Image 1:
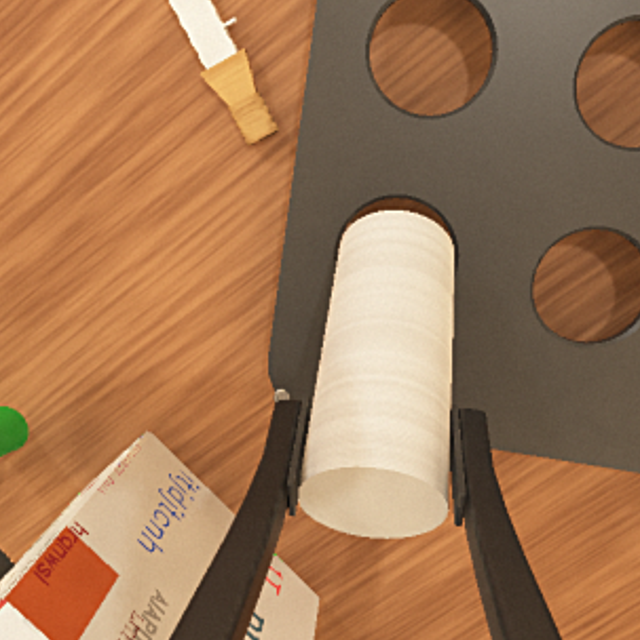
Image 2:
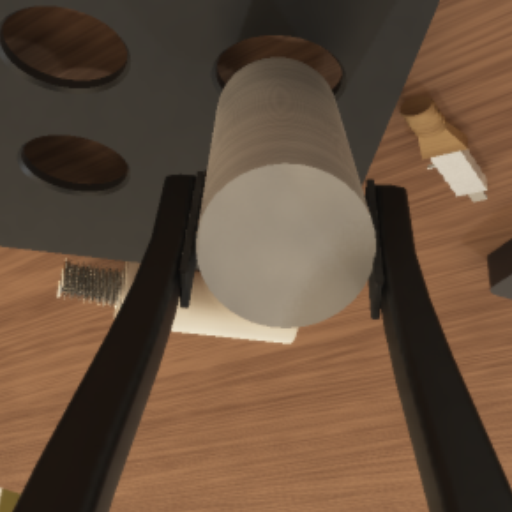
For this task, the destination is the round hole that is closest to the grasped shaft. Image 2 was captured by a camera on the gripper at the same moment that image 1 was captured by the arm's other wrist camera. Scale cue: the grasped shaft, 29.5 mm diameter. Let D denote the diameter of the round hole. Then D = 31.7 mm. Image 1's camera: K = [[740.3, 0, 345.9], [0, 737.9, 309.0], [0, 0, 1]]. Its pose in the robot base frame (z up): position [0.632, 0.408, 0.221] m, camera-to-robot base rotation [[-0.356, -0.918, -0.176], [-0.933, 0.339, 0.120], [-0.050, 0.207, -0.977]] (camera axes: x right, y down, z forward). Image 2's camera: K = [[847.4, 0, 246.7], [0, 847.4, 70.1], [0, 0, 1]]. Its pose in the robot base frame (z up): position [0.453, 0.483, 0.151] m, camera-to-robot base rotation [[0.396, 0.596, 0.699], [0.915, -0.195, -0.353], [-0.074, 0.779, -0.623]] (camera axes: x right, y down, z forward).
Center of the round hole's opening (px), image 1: (396, 257)

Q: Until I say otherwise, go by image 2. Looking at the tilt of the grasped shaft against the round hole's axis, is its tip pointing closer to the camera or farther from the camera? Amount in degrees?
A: Farther, 37°

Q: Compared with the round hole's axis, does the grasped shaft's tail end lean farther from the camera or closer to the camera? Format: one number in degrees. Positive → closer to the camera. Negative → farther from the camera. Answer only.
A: 37
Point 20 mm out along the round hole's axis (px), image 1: (397, 268)
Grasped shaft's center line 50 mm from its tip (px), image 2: (282, 197)
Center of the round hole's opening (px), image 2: (278, 79)
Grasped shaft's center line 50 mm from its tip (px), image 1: (380, 416)
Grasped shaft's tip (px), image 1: (396, 254)

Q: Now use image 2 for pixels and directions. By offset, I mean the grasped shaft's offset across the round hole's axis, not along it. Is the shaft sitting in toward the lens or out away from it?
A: out

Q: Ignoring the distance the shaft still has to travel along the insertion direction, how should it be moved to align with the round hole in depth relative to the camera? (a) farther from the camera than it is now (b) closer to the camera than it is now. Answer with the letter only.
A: b
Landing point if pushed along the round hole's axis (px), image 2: (279, 85)
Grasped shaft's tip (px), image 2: (277, 115)
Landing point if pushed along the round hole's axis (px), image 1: (396, 249)
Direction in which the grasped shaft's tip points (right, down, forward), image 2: [0.01, -0.25, 0.97]
